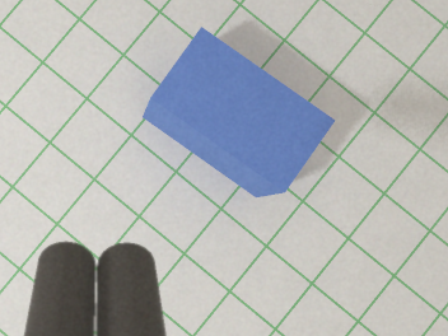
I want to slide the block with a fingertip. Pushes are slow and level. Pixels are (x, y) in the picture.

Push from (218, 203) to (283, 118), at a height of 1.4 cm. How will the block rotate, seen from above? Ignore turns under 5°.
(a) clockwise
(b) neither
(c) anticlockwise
c
